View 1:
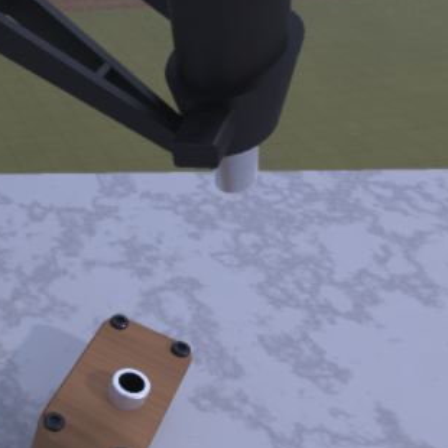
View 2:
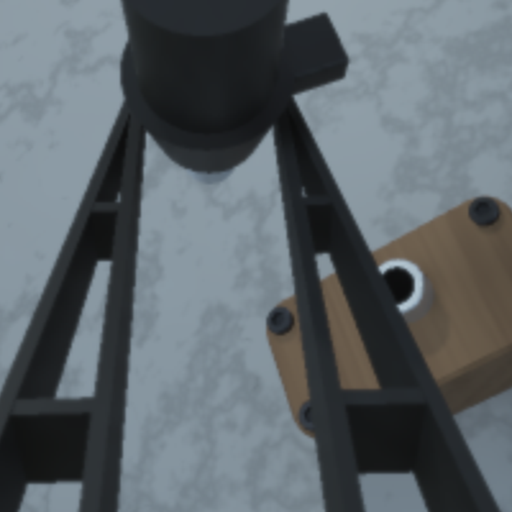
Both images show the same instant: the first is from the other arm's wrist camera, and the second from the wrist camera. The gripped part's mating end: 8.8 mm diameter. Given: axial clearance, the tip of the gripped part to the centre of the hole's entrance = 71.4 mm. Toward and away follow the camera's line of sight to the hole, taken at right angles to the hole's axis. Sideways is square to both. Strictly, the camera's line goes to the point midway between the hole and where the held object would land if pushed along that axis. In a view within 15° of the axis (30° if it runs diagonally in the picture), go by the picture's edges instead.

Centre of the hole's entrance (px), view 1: [131, 382]
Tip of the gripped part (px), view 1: [236, 178]
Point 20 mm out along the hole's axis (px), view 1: [151, 342]
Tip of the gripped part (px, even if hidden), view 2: [210, 159]
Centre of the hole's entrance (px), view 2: [395, 285]
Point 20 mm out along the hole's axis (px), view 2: [362, 254]
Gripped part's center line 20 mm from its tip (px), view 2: [208, 109]
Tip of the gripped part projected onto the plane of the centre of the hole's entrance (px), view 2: [370, 297]
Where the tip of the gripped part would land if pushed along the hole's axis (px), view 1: [139, 370]

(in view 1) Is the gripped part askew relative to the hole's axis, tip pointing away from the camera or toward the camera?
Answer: Away

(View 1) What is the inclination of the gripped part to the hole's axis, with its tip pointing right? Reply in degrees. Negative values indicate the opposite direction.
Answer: 19

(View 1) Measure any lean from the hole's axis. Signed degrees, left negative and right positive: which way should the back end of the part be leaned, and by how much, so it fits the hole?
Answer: +19°

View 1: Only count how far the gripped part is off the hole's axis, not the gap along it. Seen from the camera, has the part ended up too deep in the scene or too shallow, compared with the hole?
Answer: Too deep

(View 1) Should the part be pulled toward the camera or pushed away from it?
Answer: pulled
